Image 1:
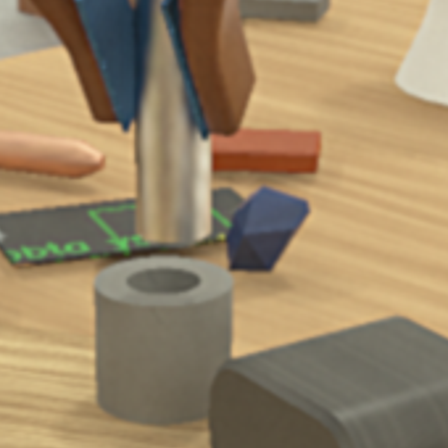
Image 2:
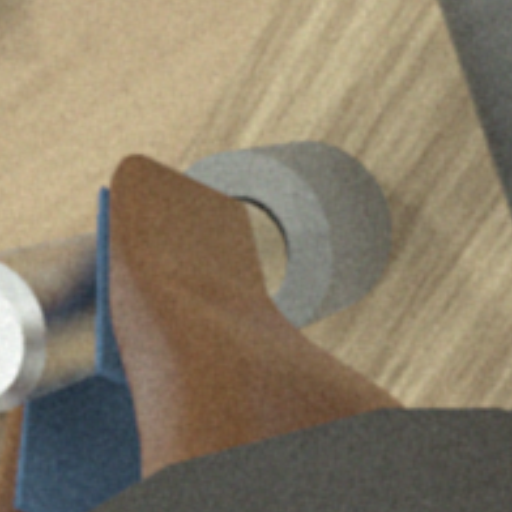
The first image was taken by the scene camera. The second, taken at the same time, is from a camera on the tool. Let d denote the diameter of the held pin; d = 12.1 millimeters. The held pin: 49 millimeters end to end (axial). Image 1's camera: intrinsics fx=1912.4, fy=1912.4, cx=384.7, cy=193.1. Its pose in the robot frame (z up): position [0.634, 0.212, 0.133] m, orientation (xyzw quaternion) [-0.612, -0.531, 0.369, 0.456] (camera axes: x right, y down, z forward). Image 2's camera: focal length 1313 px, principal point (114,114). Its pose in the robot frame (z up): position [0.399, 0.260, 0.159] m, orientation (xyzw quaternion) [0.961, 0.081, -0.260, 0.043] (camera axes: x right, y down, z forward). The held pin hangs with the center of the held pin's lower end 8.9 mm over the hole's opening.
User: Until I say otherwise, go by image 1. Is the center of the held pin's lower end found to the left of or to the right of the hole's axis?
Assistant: right
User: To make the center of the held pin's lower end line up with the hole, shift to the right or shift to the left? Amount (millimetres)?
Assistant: left, 1.6 mm
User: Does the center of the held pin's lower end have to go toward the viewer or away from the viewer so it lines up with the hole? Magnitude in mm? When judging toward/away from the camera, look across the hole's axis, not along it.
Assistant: away, 3.9 mm
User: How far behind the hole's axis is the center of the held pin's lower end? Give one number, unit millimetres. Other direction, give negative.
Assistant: -3.9
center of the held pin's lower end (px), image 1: (173,237)
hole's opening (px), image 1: (163,280)
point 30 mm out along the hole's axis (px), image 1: (162,104)
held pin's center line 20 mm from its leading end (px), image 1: (173,118)
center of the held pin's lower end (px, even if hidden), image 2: (240,254)
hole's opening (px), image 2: (240,248)
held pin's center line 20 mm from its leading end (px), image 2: (151,282)
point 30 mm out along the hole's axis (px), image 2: (108,287)
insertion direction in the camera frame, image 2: [0.51, -0.04, 0.86]
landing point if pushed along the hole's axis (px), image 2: (273,244)
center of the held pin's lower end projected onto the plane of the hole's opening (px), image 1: (173,289)
